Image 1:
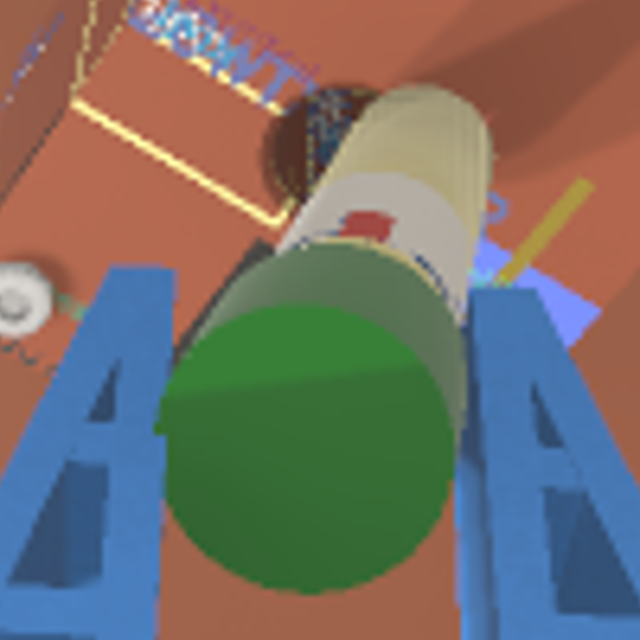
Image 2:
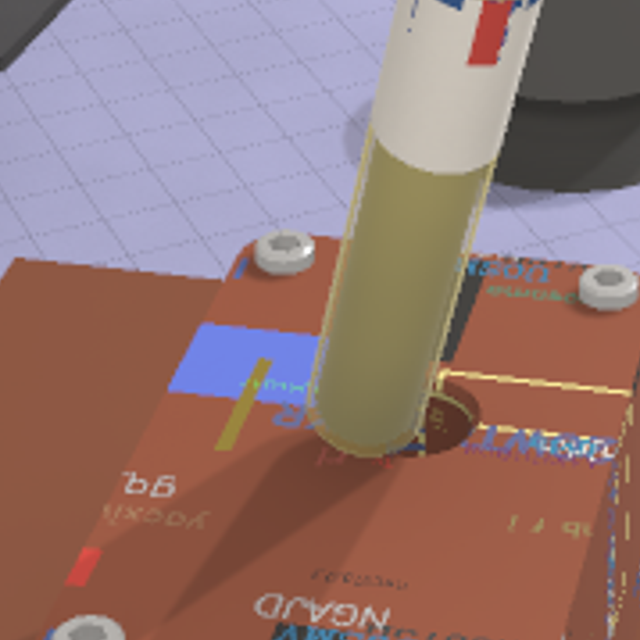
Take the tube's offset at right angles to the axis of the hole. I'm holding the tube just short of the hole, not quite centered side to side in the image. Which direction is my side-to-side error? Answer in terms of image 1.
Rightward.

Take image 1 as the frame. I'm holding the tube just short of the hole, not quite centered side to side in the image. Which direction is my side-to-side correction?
Leftward.

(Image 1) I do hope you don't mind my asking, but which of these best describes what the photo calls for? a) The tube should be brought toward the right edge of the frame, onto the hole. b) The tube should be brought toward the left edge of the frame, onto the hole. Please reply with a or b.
b

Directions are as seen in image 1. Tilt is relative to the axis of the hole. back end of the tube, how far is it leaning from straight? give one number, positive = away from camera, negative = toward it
-17°

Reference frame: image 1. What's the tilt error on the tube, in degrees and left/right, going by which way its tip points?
5° right

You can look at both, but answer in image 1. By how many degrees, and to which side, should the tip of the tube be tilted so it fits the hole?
5° to the left

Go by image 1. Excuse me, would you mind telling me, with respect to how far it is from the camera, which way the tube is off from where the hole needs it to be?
Too near the camera

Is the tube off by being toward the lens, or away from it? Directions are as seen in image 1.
Toward the lens, 1.3 mm.

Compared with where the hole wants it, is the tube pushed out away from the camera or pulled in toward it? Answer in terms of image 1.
Pulled in
